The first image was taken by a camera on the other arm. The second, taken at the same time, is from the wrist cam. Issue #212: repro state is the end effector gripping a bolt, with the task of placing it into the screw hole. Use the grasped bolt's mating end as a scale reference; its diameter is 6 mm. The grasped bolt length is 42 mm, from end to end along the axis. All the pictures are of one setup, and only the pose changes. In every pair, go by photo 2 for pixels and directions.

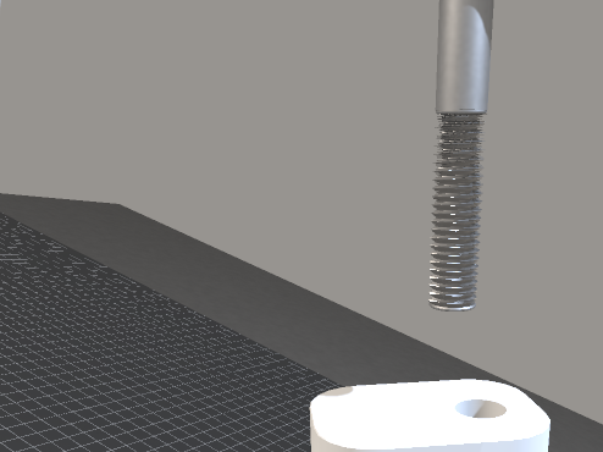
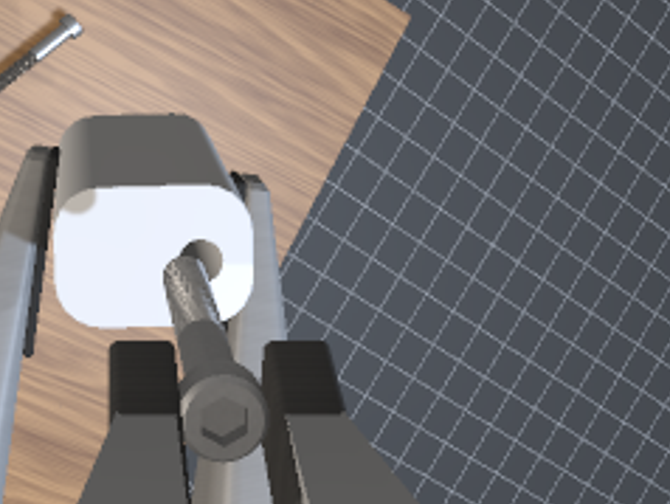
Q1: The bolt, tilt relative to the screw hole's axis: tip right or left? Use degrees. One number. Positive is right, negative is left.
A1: -0.1
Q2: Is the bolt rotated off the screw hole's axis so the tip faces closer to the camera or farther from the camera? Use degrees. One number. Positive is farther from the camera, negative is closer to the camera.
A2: -1.5
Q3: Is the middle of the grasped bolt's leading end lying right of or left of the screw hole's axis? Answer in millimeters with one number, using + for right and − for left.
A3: -3
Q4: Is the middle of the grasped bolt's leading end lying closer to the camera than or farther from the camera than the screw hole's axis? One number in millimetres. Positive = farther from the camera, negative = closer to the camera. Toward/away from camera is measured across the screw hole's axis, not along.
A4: -3
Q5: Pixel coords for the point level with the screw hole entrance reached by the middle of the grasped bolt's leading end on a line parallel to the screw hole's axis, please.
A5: [176, 247]
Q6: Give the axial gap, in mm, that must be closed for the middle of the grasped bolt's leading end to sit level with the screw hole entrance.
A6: 13 mm

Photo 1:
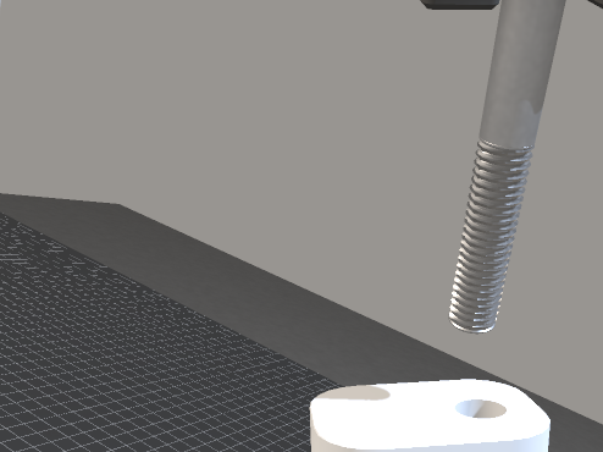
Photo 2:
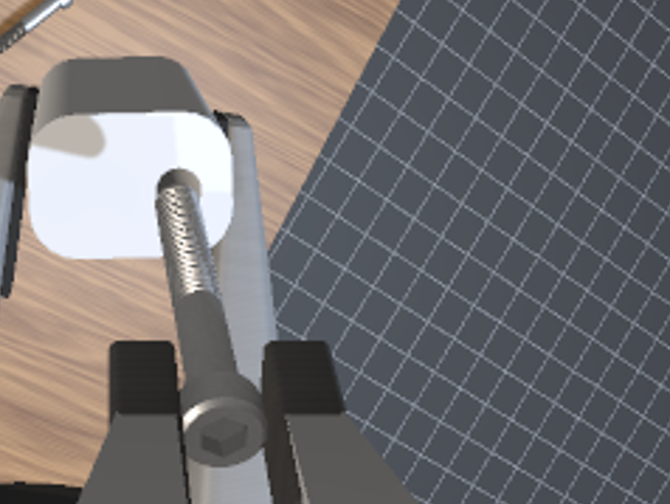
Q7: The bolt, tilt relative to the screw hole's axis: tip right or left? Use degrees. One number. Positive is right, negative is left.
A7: -2.2
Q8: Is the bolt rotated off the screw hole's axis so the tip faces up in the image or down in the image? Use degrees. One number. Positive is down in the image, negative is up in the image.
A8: -18.7
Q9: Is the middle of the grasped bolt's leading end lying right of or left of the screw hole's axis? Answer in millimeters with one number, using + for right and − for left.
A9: -1
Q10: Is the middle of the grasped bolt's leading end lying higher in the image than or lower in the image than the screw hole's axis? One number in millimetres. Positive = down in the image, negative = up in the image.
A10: -1
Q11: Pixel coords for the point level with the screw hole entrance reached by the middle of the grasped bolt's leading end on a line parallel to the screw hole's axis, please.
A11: [170, 181]
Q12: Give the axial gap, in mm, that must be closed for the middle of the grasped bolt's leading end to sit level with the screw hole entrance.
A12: 11 mm

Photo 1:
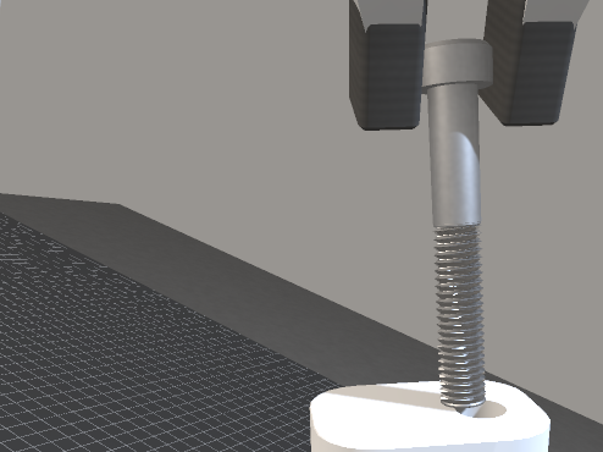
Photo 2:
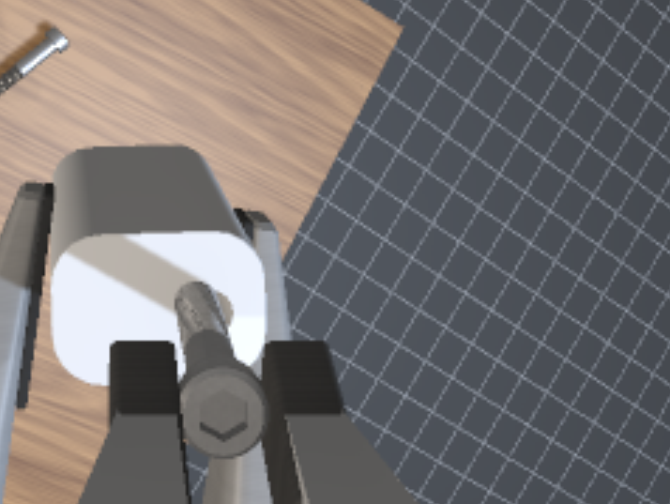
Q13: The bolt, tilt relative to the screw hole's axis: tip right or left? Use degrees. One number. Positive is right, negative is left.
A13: 1.3
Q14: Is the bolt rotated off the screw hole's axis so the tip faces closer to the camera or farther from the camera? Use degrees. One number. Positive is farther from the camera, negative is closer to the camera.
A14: 5.0
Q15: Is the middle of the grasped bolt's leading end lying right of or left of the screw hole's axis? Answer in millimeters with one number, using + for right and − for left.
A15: -1
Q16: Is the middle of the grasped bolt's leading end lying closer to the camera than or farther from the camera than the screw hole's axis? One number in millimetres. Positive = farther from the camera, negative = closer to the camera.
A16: -2
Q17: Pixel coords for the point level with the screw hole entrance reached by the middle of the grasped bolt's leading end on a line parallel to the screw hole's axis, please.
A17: [195, 301]
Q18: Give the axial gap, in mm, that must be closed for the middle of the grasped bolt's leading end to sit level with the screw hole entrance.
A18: 0 mm

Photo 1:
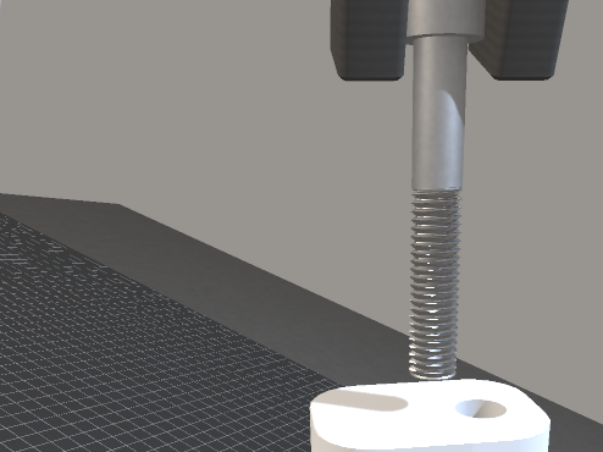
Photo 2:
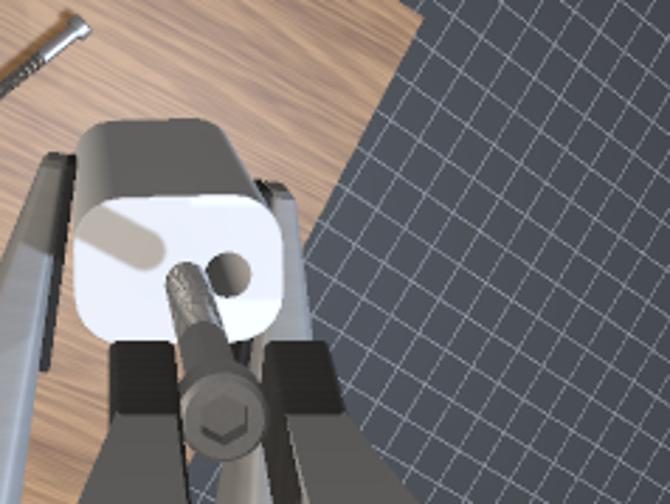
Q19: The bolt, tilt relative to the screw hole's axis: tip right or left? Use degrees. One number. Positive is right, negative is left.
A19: 0.0
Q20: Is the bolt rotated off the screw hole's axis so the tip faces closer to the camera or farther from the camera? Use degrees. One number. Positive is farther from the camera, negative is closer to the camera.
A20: 0.0
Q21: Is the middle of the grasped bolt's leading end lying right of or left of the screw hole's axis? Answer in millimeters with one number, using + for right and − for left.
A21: -6
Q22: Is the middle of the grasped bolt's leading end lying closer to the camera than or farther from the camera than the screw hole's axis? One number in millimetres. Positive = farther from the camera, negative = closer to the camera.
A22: -2
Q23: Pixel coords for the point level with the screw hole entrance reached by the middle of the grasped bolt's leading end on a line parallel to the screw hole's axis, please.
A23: [183, 271]
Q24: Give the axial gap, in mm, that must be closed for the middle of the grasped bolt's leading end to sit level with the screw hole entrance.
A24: 5 mm
